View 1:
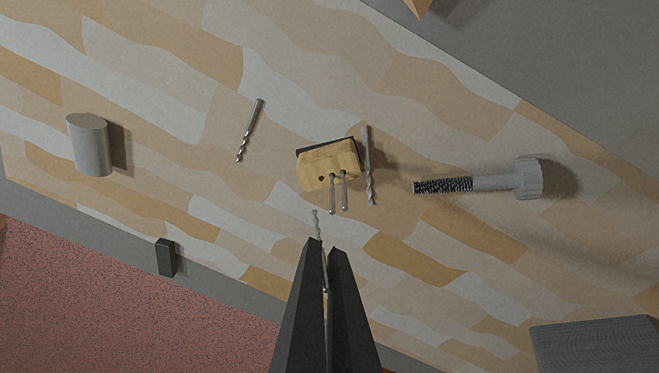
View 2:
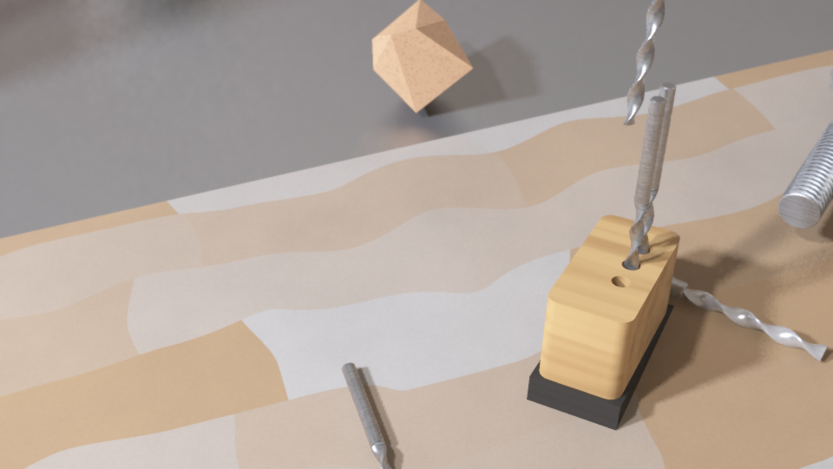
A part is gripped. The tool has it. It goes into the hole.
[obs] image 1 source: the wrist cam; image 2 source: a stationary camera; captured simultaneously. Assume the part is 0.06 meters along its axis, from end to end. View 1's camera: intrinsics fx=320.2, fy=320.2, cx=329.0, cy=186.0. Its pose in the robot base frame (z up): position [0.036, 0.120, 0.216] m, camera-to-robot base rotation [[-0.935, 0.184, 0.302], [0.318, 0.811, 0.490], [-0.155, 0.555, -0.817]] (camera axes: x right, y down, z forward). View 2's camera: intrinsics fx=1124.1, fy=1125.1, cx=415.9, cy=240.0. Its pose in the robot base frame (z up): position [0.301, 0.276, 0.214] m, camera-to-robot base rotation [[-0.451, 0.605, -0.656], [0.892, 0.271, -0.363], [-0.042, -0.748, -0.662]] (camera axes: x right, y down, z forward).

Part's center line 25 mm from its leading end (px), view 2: (656, 12)
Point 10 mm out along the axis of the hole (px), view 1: (321, 185)
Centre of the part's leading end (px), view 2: (629, 123)
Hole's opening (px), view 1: (321, 178)
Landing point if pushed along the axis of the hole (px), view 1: (317, 175)
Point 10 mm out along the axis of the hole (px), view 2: (626, 246)
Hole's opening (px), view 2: (620, 281)
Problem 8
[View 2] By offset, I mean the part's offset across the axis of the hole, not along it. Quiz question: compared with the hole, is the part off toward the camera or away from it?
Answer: Toward it
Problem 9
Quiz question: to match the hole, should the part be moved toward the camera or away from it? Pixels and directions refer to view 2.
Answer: Away from it
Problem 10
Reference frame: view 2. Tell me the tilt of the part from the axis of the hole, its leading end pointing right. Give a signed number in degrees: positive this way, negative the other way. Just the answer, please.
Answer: -5
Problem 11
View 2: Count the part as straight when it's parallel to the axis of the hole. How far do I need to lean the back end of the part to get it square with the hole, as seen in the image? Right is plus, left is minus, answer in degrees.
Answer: -5°
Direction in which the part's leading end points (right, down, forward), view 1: [-0.13, -0.53, 0.84]
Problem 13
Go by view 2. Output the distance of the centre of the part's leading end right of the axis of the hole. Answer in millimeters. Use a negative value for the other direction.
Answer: -3.6
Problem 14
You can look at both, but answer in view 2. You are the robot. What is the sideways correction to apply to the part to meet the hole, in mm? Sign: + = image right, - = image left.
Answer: +3.6 mm
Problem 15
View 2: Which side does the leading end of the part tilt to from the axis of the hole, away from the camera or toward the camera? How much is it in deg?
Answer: Toward, 6°
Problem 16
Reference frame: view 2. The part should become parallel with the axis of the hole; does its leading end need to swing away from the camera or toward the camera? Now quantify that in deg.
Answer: Away, 6°
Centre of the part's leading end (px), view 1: (314, 210)
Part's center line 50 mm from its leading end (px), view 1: (324, 274)
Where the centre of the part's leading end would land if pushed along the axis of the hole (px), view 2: (605, 282)
